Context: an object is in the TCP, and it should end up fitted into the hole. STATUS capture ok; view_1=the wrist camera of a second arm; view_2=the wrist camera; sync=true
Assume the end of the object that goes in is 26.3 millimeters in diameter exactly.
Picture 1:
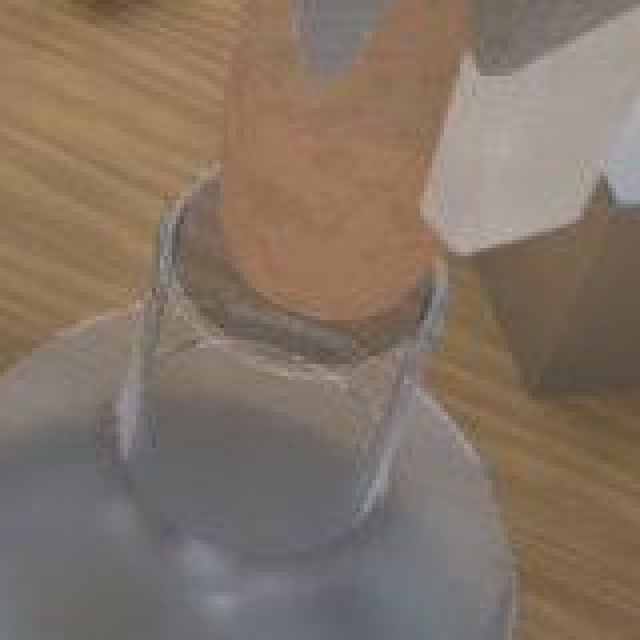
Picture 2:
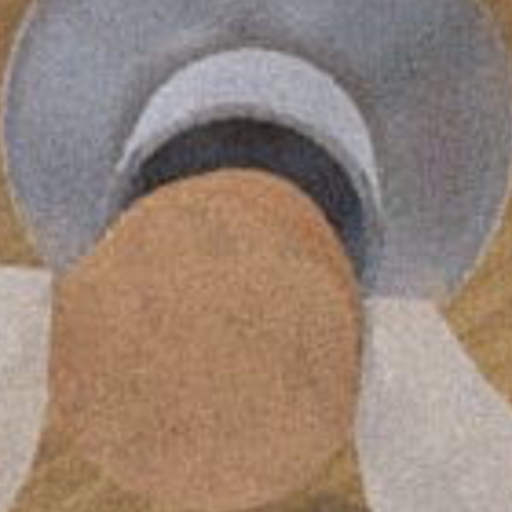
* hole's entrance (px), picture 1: (302, 259)
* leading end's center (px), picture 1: (321, 236)
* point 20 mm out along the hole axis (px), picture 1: (341, 121)
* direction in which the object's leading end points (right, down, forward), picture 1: [-0.08, 0.63, 0.77]
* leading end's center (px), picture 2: (240, 263)
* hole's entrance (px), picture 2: (240, 241)
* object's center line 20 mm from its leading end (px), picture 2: (216, 325)
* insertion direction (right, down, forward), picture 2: [0.09, -0.22, 0.97]
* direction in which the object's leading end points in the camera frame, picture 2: [0.16, -0.21, 0.96]
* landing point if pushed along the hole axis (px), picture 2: (241, 256)
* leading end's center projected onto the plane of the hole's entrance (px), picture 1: (316, 253)
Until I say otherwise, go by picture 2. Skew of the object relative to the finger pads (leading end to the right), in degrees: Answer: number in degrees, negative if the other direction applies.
+7
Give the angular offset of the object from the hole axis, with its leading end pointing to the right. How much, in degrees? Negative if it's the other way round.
+4
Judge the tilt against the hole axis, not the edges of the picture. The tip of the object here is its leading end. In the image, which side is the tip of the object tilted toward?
Right
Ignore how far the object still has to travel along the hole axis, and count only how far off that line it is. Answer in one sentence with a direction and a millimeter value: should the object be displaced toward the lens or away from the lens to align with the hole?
It should be displaced 1.7 mm toward the lens.
